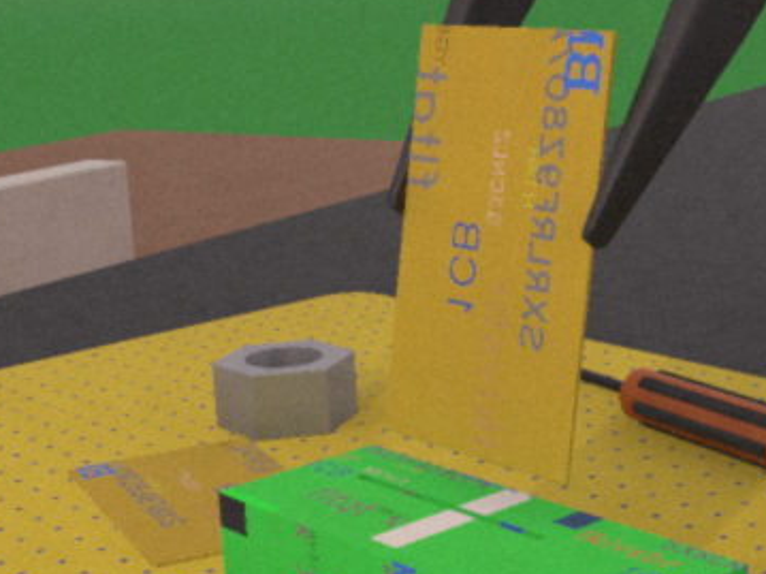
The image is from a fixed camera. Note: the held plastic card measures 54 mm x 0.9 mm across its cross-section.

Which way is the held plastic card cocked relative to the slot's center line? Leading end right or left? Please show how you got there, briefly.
Leading end at [470, 455]
50 mm back along its center line: [495, 209]
If it were straight, that would be at [460, 211]
The difference has a component of 36.3 px right
At about 5.06 px/mm, that's 36.3 / 5.06 = 7.2 mm
Its top leans asin(7.2 / 50) = 8° that way, so its leading end points left
Answer: left

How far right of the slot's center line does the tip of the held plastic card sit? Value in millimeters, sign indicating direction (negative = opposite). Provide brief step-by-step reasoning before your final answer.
Leading end at [470, 455], slot at [446, 505]
Gap along the axis ≈ 9.7 mm
Pushed straight in, it lands at [472, 501]
Its miss has a component of 27.0 px right
Scale that way ≈ 4.93 px/mm
Offset = 27.0 / 4.93 = 5.5 mm
Answer: 5.5

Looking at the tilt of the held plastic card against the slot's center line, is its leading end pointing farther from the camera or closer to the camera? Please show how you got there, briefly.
If it were straight, the held plastic card would be seen about 72° from end-on
It's seen about 79° from end-on
Its top leans 79 - 72 = 7° farther from the camera, so its leading end points closer to the camera
Answer: closer

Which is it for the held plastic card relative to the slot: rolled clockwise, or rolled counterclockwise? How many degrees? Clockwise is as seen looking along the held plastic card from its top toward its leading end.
0°
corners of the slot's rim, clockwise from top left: [355, 477], [364, 474], [547, 536], [538, 540]
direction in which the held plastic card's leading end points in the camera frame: [-0.10, 0.99, 0.09]
